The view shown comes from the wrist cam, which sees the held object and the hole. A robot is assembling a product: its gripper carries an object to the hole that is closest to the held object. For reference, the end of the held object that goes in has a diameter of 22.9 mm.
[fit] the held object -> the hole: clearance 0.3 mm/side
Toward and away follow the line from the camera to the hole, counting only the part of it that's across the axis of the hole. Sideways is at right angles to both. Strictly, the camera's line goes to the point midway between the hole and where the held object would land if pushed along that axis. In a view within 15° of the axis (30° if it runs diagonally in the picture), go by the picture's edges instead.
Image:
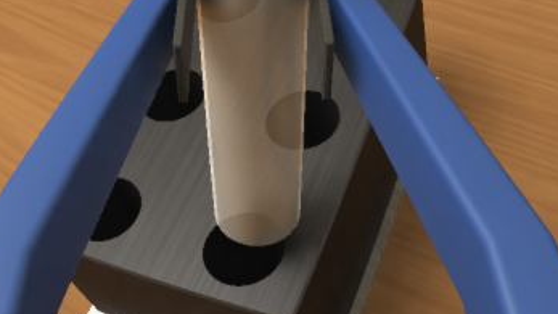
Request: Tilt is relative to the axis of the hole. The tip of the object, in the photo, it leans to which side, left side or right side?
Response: left

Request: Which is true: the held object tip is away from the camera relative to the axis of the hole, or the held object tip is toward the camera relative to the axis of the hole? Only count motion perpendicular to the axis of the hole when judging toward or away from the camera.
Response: away

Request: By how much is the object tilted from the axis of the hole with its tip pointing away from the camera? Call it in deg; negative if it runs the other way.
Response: -1
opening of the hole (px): (243, 248)
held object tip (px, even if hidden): (257, 213)
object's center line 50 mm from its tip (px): (254, 75)
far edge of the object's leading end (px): (244, 186)
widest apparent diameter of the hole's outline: 85 px
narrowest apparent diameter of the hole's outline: 71 px
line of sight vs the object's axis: 38 degrees
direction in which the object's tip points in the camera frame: [-0.01, 0.80, 0.60]
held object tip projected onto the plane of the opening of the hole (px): (264, 229)
